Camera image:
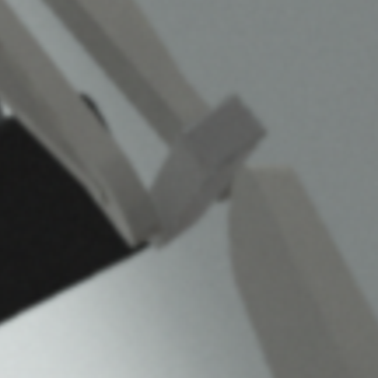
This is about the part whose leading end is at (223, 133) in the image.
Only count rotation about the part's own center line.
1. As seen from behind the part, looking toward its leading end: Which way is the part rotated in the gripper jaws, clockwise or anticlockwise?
Clockwise
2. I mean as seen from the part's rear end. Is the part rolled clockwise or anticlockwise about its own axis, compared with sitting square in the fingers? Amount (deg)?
Clockwise, 10 degrees
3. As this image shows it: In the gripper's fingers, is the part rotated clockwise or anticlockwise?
Anticlockwise
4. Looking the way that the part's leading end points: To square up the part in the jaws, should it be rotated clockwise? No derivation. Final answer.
No
